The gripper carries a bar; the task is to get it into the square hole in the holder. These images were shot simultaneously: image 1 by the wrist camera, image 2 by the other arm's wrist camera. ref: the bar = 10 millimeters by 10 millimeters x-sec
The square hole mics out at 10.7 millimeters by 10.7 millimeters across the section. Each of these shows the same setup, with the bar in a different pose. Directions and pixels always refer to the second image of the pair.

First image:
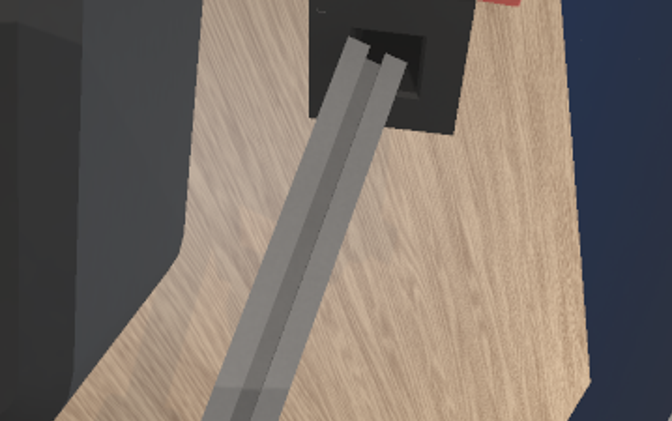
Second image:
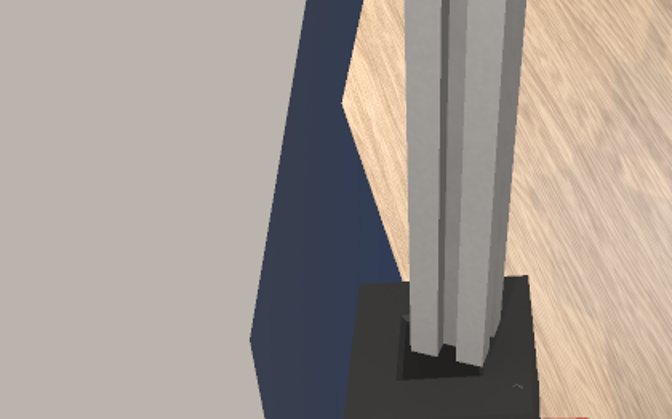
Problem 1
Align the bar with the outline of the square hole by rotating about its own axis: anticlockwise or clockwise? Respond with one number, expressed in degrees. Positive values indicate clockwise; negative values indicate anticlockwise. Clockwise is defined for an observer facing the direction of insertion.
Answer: -14

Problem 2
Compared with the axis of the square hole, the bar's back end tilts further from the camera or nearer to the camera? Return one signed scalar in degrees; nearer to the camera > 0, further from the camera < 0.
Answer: -5

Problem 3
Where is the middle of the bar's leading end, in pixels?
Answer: (456, 335)

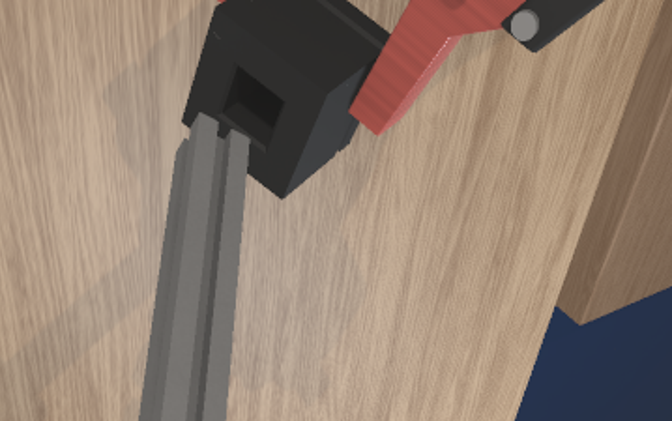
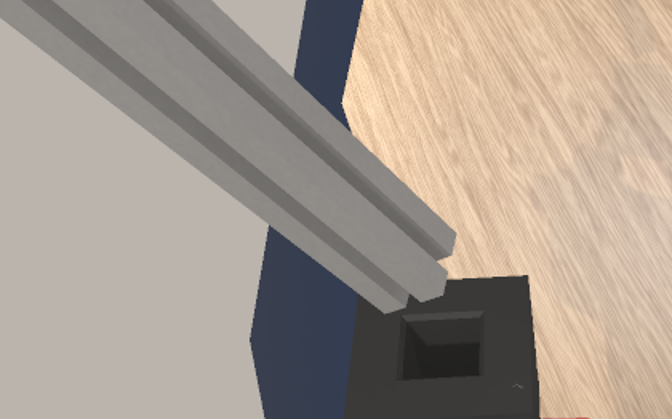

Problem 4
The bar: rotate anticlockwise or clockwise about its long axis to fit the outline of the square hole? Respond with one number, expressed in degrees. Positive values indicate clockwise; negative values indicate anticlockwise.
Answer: -11

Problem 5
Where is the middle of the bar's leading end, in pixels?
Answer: (420, 273)

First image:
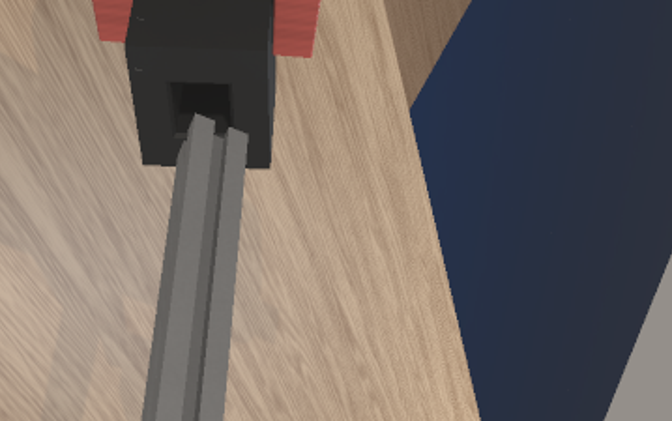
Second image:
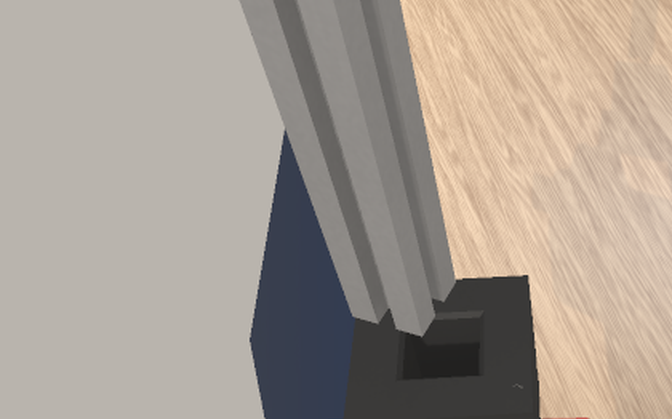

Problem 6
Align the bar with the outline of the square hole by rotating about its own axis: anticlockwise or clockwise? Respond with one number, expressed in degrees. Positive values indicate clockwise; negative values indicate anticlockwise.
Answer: -24

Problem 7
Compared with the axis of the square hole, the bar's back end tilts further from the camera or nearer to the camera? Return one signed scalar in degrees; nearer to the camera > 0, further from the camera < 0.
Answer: 0

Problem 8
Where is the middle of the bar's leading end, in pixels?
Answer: (405, 299)
